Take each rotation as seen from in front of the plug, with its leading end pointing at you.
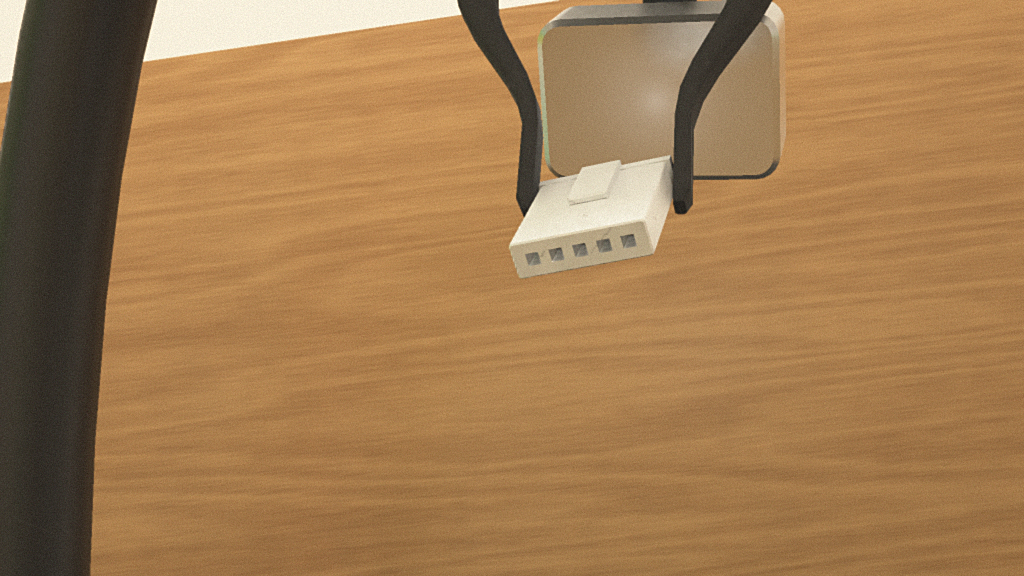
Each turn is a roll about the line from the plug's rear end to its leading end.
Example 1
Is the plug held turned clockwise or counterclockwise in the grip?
Counterclockwise
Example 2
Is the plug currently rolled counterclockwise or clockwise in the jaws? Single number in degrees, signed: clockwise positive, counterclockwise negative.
-9.9
